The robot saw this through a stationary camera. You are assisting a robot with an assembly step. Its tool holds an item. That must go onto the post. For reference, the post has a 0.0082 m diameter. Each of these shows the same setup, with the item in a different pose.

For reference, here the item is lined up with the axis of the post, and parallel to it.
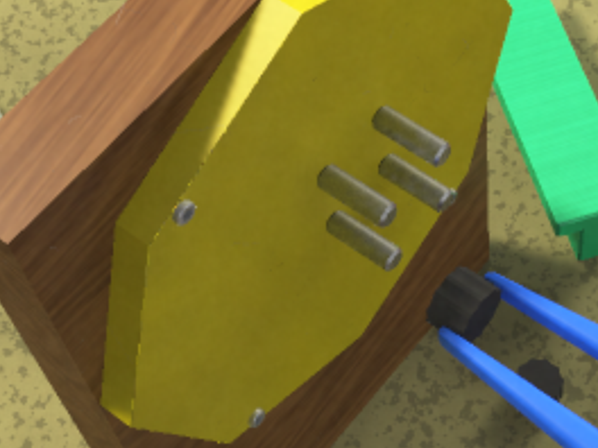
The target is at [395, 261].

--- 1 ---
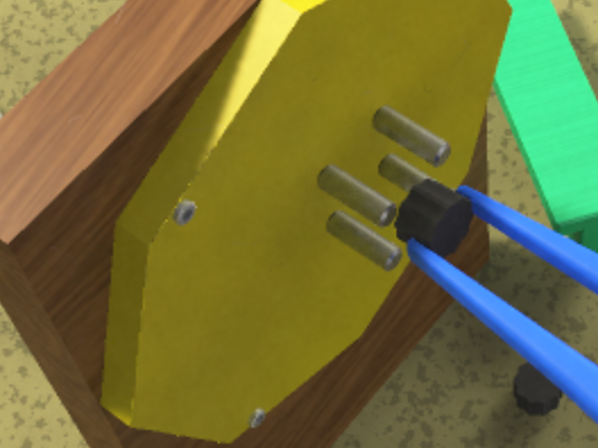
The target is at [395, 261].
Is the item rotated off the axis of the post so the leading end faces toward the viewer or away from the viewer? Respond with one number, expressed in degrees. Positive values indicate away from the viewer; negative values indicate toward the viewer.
7

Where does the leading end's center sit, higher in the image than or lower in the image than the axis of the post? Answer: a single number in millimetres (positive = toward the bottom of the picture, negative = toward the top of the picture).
-16.2

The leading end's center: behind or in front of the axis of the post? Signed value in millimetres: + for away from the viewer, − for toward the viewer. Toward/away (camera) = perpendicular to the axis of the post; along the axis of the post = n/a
-20.2
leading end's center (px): [416, 209]
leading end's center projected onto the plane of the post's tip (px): [405, 202]
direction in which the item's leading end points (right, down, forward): [-0.78, -0.45, 0.44]

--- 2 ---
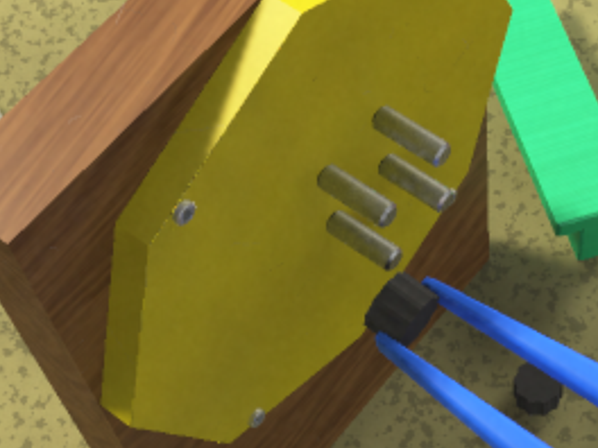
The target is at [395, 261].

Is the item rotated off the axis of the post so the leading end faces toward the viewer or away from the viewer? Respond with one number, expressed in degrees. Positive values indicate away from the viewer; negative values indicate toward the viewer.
-6

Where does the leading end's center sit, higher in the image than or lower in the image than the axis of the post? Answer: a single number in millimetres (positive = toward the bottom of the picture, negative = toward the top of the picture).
11.3

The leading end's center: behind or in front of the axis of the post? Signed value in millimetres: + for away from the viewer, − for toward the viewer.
-1.0
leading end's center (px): [384, 298]
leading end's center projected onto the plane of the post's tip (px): [374, 291]
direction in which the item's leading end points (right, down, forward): [-0.80, -0.56, 0.23]

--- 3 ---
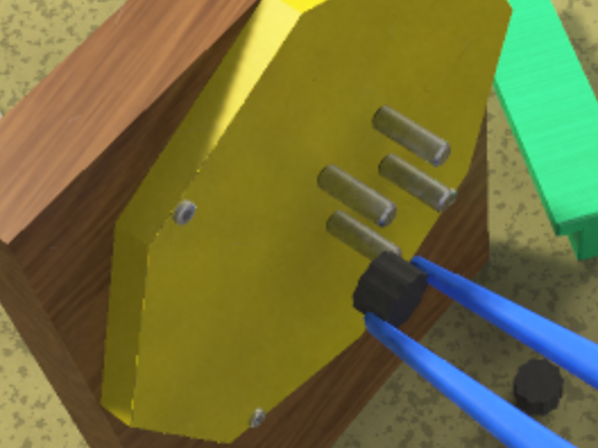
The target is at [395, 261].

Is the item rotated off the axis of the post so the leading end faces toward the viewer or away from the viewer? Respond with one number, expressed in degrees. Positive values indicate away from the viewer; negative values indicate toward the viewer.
-1

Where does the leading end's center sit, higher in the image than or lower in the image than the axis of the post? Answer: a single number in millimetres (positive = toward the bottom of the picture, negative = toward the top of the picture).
8.4

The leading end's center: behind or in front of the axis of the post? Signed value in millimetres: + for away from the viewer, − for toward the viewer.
-9.3
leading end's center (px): [372, 279]
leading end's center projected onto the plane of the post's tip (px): [371, 278]
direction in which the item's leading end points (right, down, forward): [-0.81, -0.50, 0.31]
